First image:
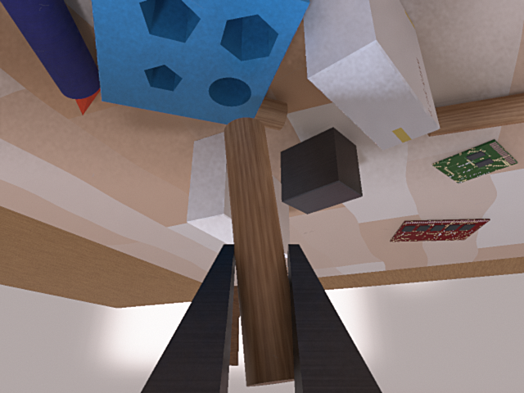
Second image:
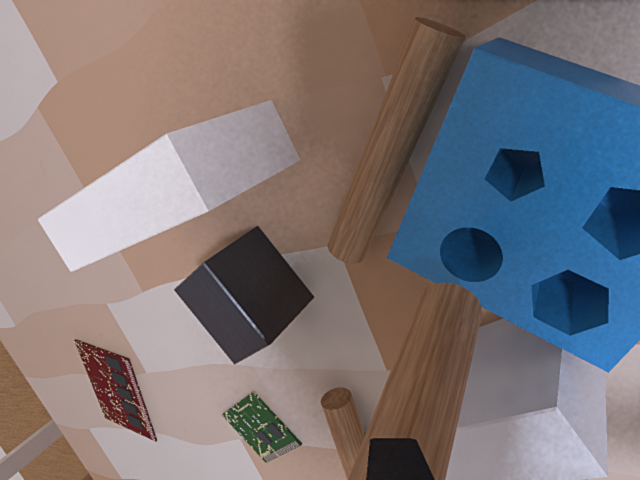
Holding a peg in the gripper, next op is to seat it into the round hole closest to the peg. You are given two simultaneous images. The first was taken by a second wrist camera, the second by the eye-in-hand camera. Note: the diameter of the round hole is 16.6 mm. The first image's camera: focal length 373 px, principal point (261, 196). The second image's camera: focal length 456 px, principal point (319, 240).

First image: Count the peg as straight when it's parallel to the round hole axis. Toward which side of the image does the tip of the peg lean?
Left

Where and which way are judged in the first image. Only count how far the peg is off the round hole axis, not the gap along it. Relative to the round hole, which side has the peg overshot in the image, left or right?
Right

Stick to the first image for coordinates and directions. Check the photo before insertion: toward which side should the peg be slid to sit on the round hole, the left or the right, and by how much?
The left, 6 mm

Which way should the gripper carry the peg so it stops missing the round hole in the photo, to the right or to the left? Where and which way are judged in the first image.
It should carry it to the left.

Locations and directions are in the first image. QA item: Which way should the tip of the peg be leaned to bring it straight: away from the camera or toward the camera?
The tip should be leaned 4° toward the camera.

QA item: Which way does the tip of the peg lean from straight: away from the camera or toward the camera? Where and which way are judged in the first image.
The tip leans 4° away from the camera.
